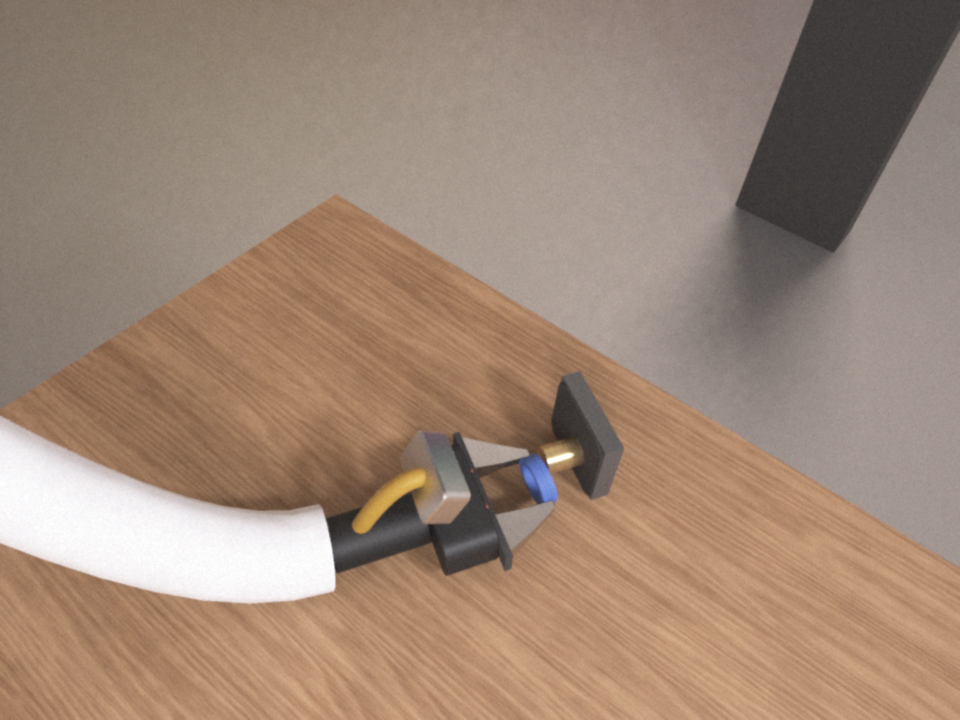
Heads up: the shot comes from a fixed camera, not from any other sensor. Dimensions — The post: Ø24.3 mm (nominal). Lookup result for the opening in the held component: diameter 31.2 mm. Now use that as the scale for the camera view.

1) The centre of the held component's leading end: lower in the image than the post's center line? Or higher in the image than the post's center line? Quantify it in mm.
13 mm lower
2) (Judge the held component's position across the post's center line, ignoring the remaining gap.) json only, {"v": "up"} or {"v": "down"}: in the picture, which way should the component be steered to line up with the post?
{"v": "up"}
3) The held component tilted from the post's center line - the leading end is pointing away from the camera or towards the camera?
Towards
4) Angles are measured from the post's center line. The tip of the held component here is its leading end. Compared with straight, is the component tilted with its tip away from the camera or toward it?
It's tilted with its tip toward the camera.
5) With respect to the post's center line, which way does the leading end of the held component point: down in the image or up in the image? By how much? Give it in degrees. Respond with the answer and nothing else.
8.1° up
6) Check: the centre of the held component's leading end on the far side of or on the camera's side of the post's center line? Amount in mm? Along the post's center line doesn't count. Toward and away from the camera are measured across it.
Can't tell exactly from this view: probably between 16 mm to the camera's side and 4 mm to the camera's side. I'd look again from closer, or from another side.
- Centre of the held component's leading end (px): (544, 477)
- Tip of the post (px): (542, 460)
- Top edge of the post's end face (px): (538, 446)
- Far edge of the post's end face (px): (538, 462)
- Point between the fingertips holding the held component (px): (541, 479)
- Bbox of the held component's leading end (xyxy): [532, 453, 557, 501]
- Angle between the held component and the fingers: 7.6°
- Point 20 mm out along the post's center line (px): (520, 467)
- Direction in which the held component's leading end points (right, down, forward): [0.90, -0.38, 0.23]
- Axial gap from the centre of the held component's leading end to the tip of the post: 5 mm
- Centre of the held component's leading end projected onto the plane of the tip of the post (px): (550, 475)
